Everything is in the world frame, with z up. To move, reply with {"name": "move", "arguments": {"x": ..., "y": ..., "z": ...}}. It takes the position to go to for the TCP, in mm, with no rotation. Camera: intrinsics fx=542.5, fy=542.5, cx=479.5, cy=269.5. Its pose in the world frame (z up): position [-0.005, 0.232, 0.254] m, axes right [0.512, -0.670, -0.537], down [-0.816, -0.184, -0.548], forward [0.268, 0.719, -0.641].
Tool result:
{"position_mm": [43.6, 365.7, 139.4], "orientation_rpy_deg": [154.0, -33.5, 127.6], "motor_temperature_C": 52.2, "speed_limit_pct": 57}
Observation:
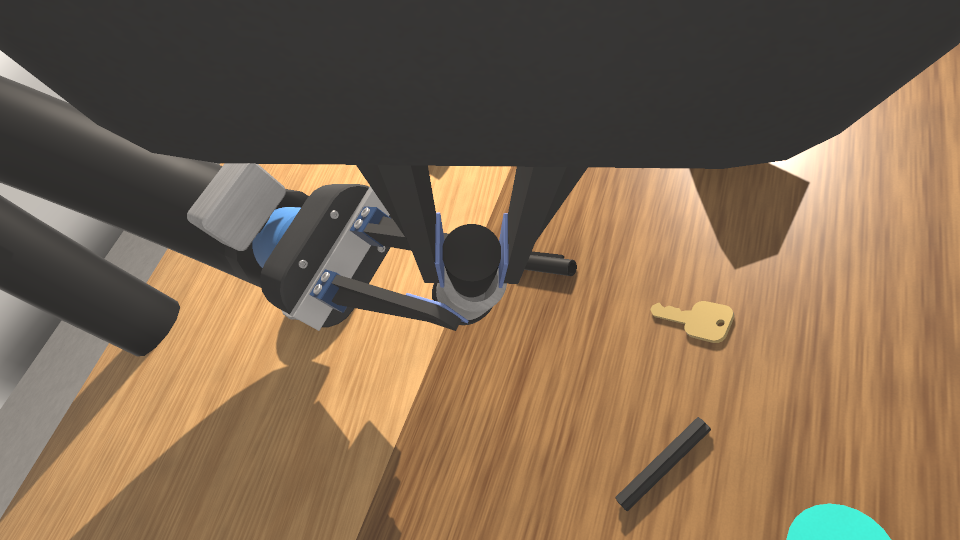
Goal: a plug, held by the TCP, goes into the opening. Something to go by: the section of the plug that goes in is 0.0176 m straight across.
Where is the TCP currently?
[43.6, 365.7, 139.4]
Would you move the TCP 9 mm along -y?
{"name": "move", "arguments": {"x": 43.6, "y": 356.7, "z": 139.4}}
